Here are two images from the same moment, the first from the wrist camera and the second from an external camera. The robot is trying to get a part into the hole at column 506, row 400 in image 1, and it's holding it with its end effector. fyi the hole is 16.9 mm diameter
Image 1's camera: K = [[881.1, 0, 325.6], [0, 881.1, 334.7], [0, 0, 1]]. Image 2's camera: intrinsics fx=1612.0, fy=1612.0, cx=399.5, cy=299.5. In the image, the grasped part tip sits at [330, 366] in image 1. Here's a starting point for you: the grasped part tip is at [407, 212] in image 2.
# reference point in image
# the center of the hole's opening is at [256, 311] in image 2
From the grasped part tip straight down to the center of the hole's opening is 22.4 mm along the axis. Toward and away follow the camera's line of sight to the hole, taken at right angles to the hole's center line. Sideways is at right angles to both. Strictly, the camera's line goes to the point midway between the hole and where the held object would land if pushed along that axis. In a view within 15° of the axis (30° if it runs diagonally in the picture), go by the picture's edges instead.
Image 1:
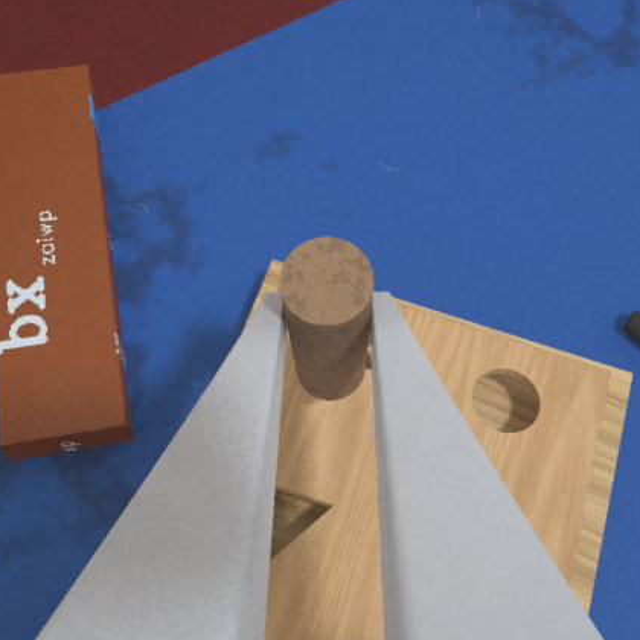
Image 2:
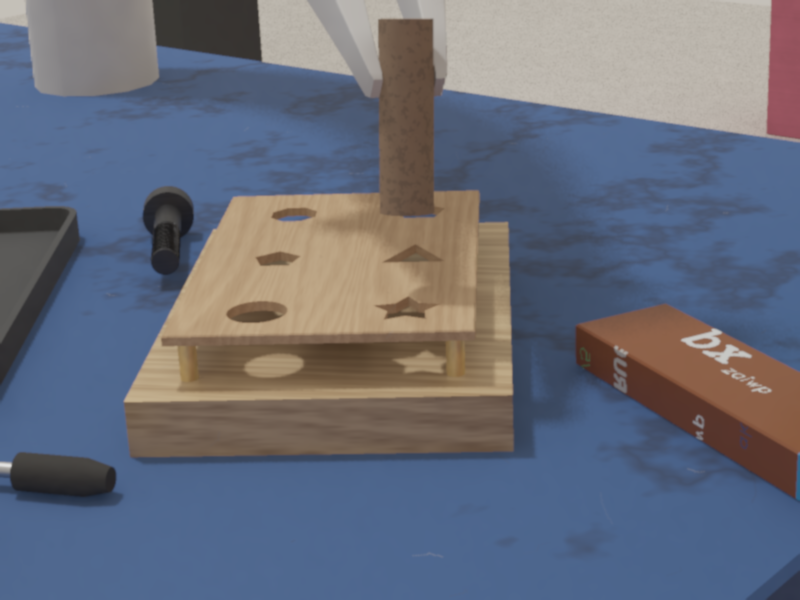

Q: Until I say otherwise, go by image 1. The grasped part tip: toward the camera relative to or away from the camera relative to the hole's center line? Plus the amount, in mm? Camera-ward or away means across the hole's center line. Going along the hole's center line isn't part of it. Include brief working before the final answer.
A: Image 1: tip at [330, 366], hole at [506, 400]
Image 2: tip at [407, 212], hole at [256, 311]
Let g be the gap along the axis, d the offset away from image 1's camera, and s the offset to the right in image 1
s ≈ -39.8 mm
In image 1 it looks -14.5 mm out along the axis: 0.45 g + 0.88 d + 0.18 s = -14.5
In image 2 it looks 24.1 mm out along the axis: 0.94 g - 0.34 d + 0.09 s = 24.1
Solving: g = 22.3 mm, d = -19.7 mm
Answer: toward, 19.7 mm
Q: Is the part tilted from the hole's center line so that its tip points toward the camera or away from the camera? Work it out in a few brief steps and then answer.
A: If it were straight, the part would be seen about 24° from end-on
It's seen about 15° from end-on
Its tail end leans 24 - 15 = 9° toward the camera, so its tip points away from the camera
Answer: away
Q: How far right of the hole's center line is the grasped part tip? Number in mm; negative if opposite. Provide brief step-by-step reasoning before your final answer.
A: Tip at [330, 366], hole at [506, 400]
Gap along the axis ≈ 22.4 mm
Pushed straight in, it lands at [324, 404]
Its miss has a component of 166.1 px left
Scale that way ≈ 4.18 px/mm
Offset = 166.1 / 4.18 = 39.7 mm
Answer: -39.7
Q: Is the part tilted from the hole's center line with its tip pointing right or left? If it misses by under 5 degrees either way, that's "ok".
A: ok
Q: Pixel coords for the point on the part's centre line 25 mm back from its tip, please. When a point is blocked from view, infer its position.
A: [328, 332]
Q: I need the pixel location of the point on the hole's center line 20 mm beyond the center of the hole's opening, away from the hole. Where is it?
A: [528, 366]
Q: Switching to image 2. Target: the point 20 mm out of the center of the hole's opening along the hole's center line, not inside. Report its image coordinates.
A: [251, 242]
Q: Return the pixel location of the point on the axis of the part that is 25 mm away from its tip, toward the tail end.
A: [406, 122]
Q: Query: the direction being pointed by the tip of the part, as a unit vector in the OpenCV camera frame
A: [0.01, 0.98, 0.19]
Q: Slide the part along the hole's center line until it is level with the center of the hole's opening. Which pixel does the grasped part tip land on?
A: [410, 288]
